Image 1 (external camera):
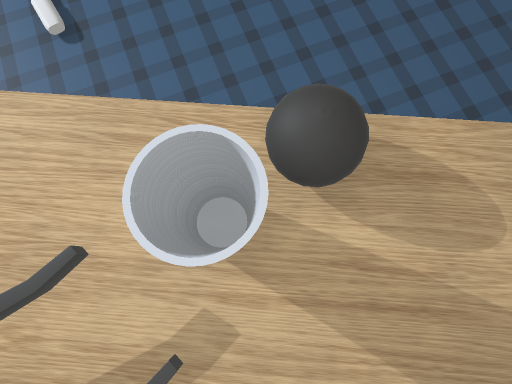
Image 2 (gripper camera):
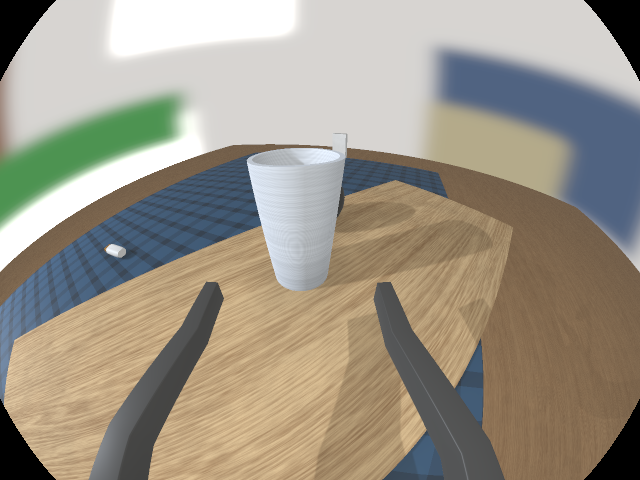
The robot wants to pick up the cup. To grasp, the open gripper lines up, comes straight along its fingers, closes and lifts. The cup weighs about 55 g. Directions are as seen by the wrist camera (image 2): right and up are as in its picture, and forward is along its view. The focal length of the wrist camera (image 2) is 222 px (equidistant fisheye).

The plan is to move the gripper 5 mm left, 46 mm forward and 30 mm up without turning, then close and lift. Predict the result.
It slips out as the fingers close.
